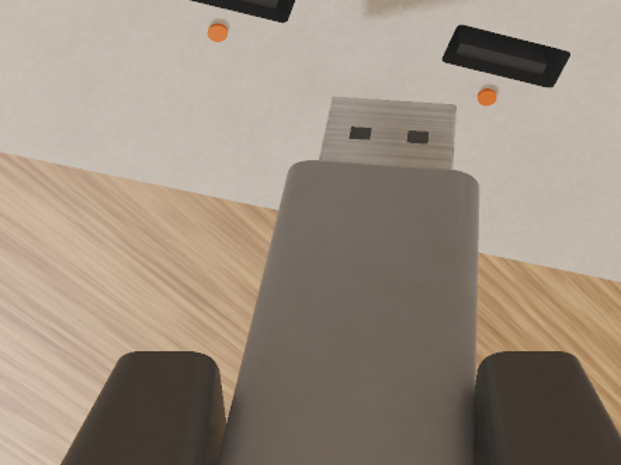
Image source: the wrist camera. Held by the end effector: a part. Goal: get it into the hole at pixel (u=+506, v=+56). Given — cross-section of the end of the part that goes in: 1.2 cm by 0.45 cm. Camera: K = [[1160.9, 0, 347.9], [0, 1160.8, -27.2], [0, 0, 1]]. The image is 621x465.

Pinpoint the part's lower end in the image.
(393, 117)

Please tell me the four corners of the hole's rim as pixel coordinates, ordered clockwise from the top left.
(458, 23), (572, 52), (552, 89), (440, 61)

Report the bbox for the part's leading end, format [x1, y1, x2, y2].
[331, 94, 456, 140]

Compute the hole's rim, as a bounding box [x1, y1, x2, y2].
[440, 23, 572, 89]

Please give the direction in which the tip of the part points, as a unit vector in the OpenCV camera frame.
[0.11, -0.49, 0.86]

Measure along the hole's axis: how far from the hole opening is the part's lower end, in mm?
7 mm

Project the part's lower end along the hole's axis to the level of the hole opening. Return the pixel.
(388, 74)

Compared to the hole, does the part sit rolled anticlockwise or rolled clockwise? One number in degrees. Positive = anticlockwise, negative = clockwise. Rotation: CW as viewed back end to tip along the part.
18.5

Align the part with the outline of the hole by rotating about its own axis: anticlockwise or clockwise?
Clockwise

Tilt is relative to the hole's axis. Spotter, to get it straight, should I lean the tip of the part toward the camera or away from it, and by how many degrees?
Toward the camera, 4.7°

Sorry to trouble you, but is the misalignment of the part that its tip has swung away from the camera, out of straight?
Yes

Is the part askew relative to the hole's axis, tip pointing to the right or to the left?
Right

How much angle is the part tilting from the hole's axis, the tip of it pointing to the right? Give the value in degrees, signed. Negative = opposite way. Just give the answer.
8.0

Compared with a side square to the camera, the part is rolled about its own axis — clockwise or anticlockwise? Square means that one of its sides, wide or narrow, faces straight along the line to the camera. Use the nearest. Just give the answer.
Anticlockwise

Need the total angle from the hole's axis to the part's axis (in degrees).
9.3°
